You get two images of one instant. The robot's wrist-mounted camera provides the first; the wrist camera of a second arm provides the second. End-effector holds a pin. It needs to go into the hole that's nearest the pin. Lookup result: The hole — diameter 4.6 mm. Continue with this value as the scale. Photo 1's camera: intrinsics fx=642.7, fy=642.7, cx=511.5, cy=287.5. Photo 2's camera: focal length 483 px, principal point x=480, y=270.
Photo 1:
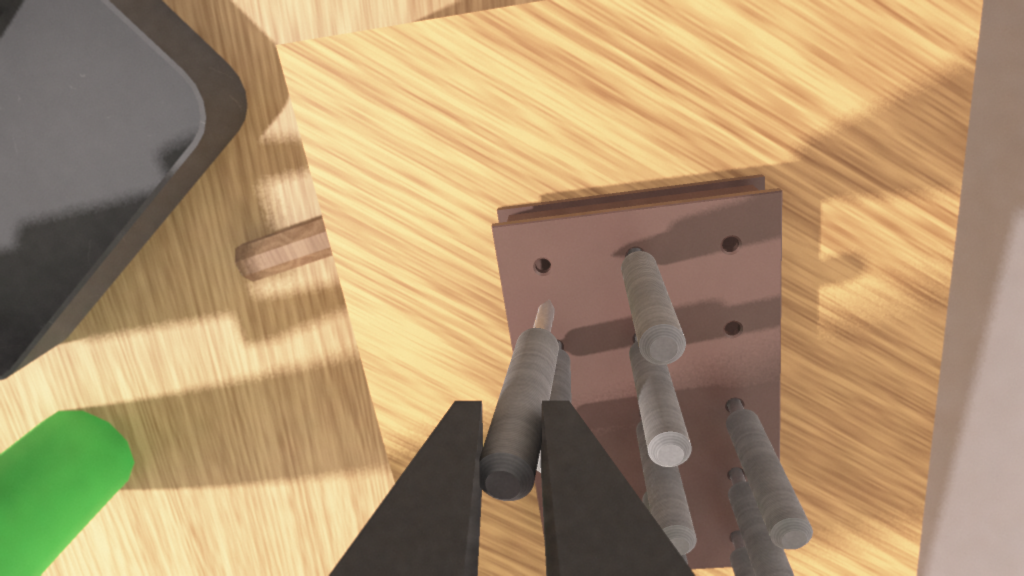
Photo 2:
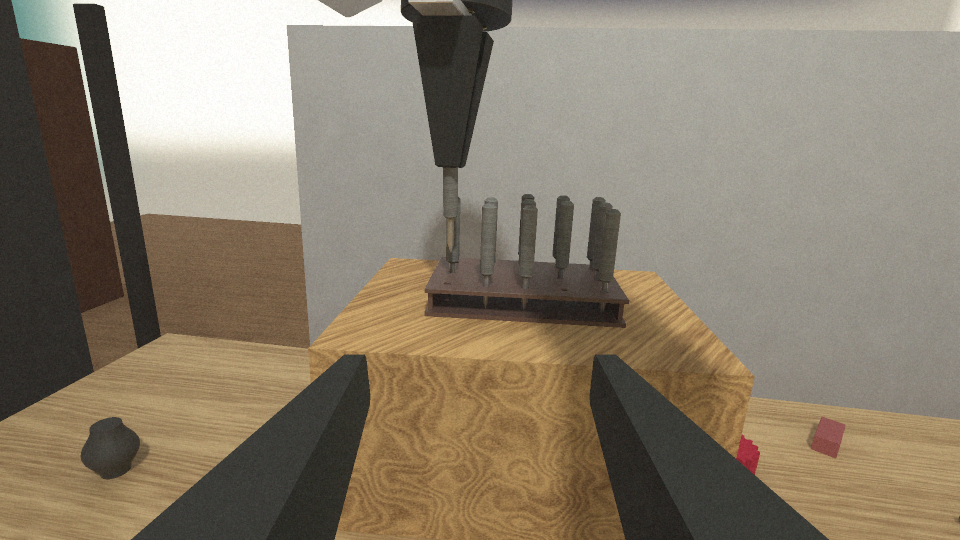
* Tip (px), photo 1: x=549, y=300
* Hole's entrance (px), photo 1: x=543, y=266
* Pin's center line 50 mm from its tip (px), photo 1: x=522, y=405
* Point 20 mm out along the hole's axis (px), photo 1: x=541, y=293
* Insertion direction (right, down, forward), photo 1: [0.07, -0.39, 0.92]
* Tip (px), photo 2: x=450, y=252
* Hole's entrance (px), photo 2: x=447, y=283
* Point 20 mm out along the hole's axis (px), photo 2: x=448, y=255
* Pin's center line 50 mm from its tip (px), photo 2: x=450, y=179
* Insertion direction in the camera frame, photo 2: [-0.04, 0.96, 0.29]
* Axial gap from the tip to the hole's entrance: 21.5 mm
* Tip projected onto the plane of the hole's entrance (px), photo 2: x=450, y=282
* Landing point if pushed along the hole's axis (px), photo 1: x=550, y=270
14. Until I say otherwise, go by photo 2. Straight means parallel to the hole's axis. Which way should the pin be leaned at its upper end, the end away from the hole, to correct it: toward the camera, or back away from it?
Back away from it
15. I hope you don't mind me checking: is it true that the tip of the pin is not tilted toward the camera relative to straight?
Yes
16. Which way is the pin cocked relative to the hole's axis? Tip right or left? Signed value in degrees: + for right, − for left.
1
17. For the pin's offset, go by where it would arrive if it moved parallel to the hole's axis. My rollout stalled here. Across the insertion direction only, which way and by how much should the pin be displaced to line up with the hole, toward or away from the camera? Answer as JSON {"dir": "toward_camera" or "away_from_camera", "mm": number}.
{"dir": "toward_camera", "mm": 1.8}
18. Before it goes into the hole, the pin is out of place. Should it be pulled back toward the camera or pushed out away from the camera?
Pulled back
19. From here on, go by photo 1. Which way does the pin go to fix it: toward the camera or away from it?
Toward the camera, 1.2 mm.
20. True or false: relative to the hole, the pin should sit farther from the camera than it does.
False
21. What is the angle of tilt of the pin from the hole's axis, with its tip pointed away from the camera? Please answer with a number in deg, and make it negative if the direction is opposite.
0
